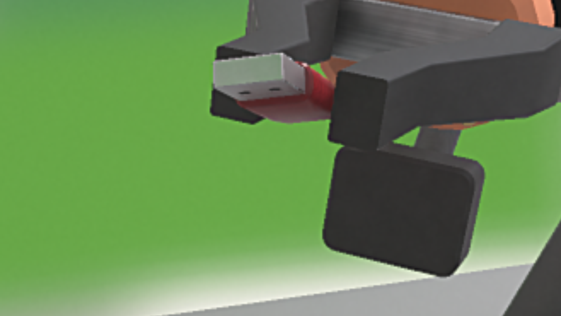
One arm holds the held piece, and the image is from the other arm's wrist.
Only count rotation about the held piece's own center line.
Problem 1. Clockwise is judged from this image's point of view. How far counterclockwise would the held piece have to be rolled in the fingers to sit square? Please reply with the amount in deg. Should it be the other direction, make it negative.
-17.4

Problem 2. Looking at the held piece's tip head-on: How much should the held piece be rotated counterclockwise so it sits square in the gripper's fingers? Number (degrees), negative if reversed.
-17.4
